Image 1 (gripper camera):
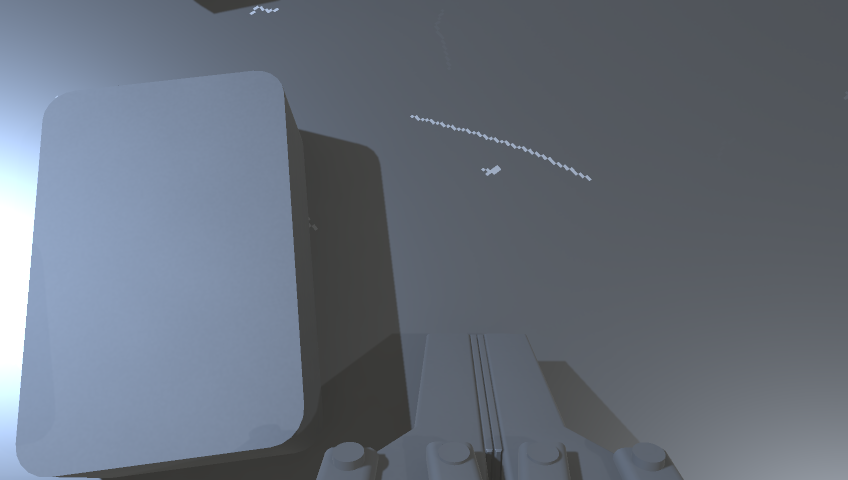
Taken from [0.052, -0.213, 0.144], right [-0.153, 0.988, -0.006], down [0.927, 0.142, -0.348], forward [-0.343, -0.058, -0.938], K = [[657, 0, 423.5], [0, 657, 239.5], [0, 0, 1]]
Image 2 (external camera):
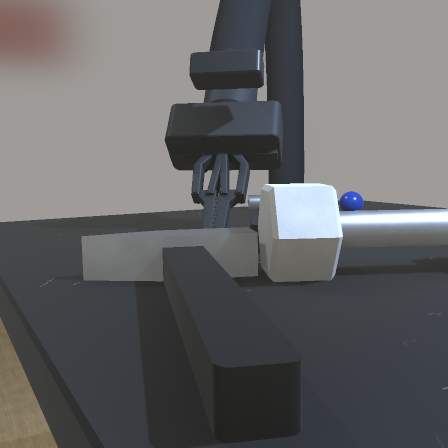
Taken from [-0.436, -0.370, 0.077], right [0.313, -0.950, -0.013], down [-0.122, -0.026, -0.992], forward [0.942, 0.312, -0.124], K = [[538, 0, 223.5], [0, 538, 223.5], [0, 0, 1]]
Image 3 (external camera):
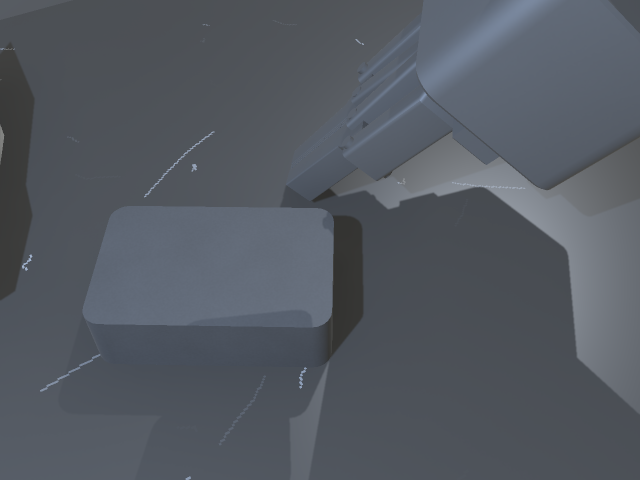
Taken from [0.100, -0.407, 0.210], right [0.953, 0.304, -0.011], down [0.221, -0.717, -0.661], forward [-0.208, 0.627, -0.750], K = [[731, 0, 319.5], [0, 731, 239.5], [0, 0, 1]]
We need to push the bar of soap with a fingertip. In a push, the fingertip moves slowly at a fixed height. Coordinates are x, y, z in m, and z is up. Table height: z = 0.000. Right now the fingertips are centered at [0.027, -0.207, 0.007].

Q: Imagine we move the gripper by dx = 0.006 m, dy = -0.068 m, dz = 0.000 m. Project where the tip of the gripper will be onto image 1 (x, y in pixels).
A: [153, 341]

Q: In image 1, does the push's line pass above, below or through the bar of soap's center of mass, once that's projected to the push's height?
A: Below it

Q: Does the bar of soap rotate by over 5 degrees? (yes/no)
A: yes
